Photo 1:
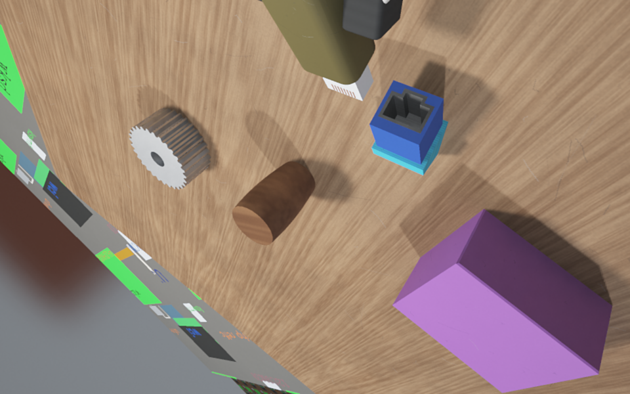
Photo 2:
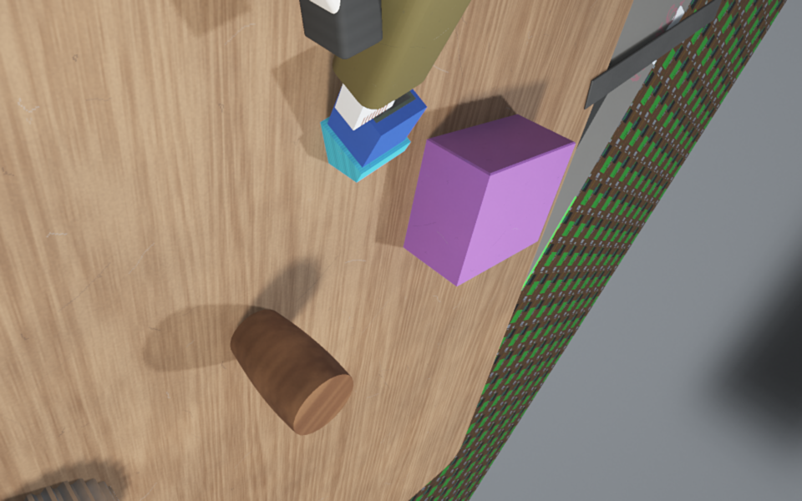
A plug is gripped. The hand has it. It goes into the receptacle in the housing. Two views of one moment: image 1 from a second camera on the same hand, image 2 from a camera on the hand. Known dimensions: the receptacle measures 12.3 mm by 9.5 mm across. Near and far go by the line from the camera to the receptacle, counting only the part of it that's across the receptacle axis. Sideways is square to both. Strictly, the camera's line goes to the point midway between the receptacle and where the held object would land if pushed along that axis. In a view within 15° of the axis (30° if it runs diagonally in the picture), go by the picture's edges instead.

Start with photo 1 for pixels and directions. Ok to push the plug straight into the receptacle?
No. Swing the plug's back end 2.0° right, pivoting on its tip. Move the plug 13.5 mm right and 7.1 mm towards the camera. Then slide it straight in.

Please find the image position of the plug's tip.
[350, 85]

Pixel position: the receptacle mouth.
[405, 111]

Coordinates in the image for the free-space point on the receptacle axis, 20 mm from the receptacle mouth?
[401, 79]

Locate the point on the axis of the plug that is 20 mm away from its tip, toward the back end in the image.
[332, 44]

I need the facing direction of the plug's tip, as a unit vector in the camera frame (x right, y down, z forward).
[0.30, 0.26, 0.92]

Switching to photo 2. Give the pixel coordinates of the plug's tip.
[363, 107]

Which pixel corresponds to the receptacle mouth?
[385, 96]

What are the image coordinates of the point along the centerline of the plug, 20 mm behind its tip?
[386, 55]

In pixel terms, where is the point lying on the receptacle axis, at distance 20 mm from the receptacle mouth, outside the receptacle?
[411, 49]

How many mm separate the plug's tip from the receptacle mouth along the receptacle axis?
12.6 mm

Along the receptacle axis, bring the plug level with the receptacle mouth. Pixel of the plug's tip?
[350, 133]

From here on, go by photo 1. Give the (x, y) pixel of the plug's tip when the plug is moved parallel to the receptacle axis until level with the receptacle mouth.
[358, 104]

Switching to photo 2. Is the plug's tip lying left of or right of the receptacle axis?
left

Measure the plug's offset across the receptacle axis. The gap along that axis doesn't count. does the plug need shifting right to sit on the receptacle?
yes
